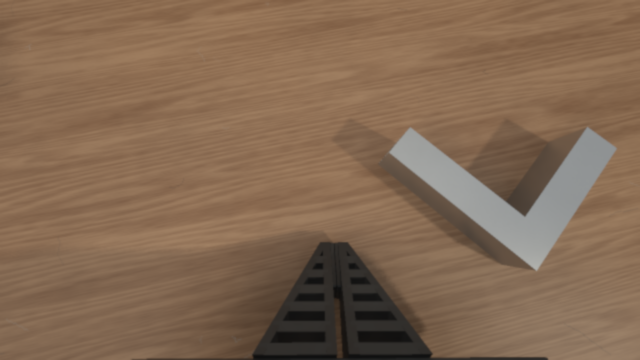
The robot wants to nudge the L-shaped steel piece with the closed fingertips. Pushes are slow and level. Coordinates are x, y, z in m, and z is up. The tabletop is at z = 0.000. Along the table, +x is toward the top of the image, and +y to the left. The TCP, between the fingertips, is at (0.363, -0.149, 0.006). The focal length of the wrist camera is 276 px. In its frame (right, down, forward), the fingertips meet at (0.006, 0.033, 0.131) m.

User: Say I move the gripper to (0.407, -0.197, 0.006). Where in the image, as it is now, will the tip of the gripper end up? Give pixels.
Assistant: (426, 160)

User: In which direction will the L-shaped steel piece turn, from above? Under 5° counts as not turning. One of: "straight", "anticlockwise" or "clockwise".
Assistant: clockwise

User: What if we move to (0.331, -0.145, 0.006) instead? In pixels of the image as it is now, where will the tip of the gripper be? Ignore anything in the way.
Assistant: (325, 323)
